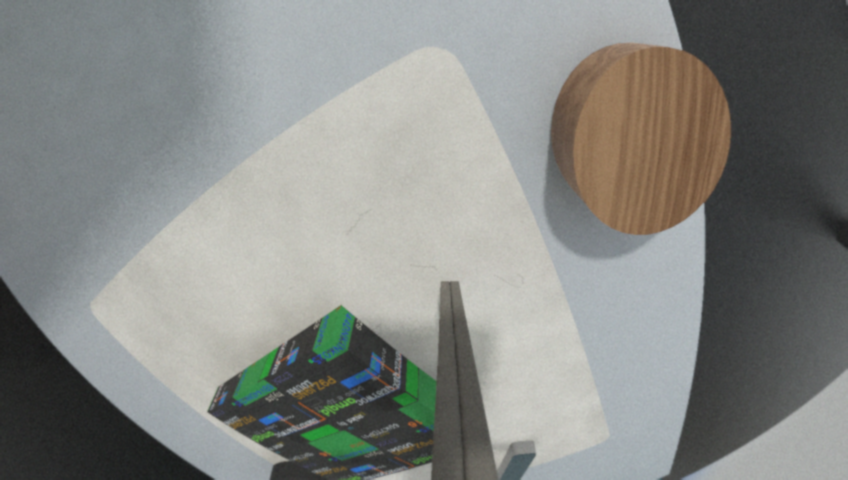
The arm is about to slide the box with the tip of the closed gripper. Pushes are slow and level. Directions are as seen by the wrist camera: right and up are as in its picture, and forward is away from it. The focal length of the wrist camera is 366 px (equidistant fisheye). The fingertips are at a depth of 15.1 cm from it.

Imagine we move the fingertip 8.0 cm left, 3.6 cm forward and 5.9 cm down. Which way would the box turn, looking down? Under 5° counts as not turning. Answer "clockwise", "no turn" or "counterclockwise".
counterclockwise

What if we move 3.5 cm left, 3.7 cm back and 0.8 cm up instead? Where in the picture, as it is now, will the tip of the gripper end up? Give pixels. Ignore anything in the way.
(345, 282)

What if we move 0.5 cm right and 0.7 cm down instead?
(460, 307)
